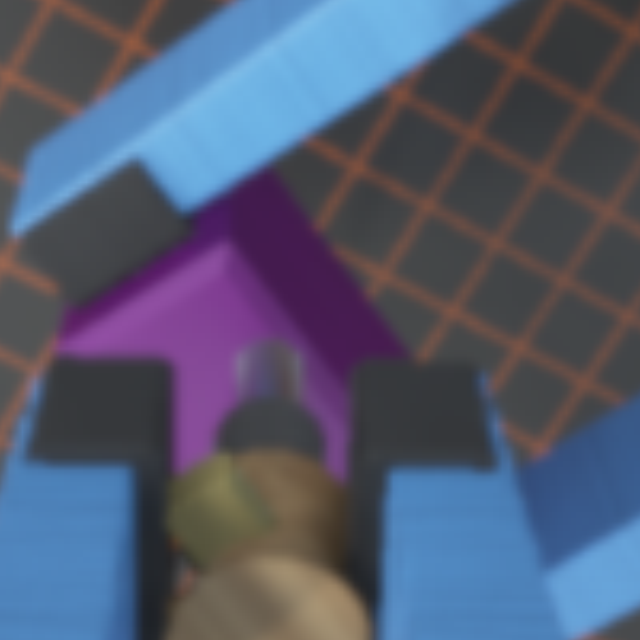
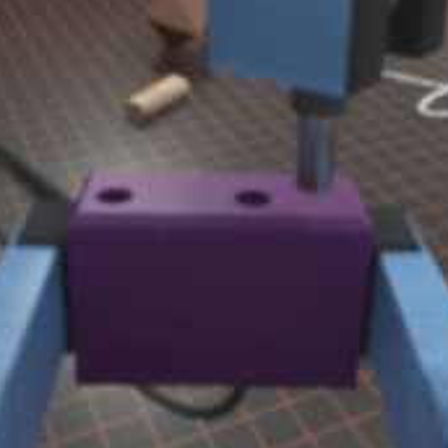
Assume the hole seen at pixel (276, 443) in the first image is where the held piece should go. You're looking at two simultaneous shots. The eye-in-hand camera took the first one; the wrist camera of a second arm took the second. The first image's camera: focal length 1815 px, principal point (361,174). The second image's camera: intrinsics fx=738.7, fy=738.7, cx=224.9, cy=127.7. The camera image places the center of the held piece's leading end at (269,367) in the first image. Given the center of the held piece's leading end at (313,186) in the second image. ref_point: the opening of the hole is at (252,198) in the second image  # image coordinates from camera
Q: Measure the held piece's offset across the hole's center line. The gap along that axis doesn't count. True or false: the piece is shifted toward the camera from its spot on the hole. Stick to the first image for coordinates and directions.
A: True
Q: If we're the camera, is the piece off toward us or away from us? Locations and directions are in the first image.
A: toward us
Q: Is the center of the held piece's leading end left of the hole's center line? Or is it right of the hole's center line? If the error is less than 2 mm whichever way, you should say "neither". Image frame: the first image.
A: neither
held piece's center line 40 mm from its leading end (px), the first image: (269,617)
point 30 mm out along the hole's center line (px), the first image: (277,623)
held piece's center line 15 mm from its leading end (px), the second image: (318,105)
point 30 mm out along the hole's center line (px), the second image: (259,40)
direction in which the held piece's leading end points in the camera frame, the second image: [-0.02, 0.94, 0.35]
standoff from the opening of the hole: 0.53 cm
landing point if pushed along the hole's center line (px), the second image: (311,213)
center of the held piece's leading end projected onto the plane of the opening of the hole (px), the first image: (269,341)
